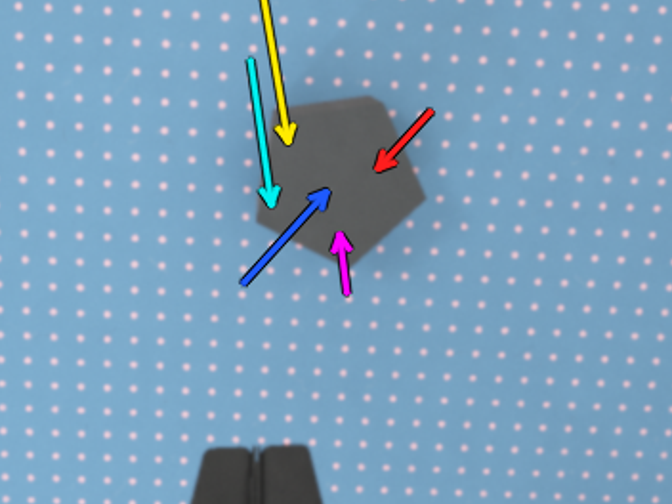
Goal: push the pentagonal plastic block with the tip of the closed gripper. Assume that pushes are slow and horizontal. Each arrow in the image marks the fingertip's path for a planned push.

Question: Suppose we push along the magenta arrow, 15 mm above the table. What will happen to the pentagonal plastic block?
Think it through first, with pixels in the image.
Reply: The push goes from (347, 292) to (339, 234).
In the image, it goes mostly up.
The center of mass is at (333, 174).
The push's line passes through the center of mass.
Pushing up, through the center of mass, slides it with almost no turn.
Answer: It slides along with almost no turn.
